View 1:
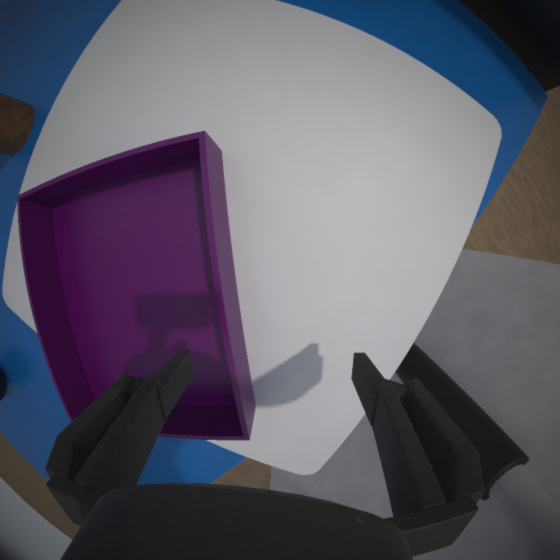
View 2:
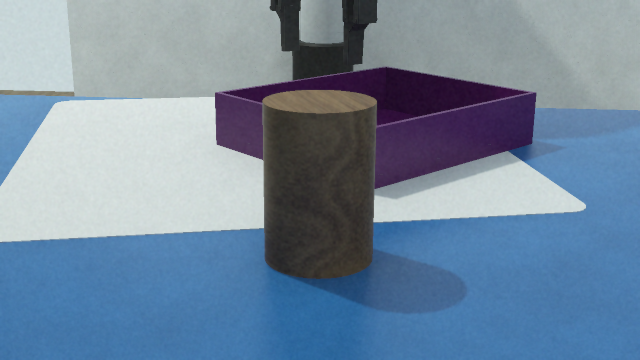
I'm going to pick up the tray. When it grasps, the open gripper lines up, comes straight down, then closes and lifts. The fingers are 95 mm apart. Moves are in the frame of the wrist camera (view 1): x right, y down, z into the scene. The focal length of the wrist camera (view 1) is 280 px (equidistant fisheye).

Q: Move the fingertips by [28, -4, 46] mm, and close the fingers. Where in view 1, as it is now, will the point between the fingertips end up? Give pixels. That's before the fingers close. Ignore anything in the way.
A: [310, 343]

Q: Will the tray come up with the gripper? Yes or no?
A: No

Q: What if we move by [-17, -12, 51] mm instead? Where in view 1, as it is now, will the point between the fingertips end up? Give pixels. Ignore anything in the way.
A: [249, 331]

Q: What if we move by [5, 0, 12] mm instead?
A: [280, 361]
